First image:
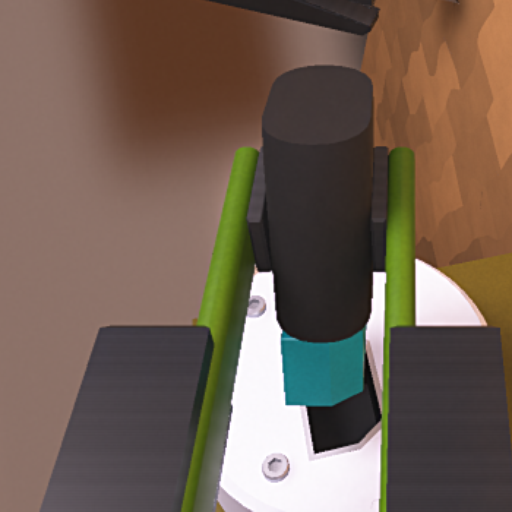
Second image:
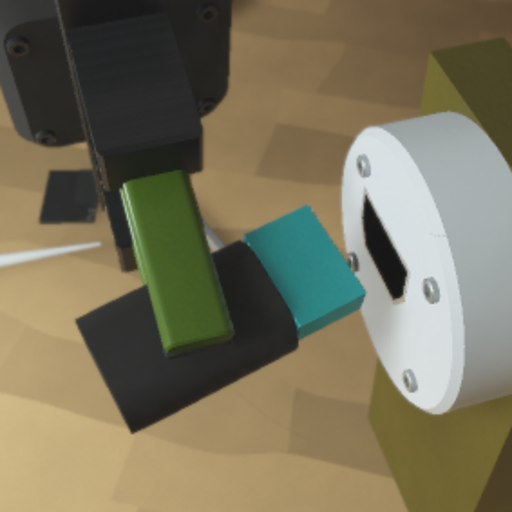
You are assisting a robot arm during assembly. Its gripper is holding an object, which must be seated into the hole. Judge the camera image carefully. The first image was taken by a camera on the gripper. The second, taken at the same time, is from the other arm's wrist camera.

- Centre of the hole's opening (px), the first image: (338, 388)
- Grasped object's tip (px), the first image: (329, 356)
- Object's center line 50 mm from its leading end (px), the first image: (320, 128)
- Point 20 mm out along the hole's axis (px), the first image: (332, 331)
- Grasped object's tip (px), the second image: (333, 261)
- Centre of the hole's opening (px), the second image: (382, 251)
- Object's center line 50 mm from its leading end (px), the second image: (124, 365)
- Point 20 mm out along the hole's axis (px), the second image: (296, 272)
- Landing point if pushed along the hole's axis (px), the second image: (383, 249)
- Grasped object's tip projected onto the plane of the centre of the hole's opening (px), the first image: (333, 388)
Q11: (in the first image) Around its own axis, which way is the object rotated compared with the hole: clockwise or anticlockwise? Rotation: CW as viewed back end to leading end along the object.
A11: Clockwise
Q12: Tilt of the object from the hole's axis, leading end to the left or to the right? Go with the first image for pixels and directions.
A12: Left
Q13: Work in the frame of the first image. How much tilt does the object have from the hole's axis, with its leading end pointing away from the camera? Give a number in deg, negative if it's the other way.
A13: -13
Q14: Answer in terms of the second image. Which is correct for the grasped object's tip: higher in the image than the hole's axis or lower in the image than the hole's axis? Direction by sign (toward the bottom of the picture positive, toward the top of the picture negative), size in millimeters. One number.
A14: -0.5
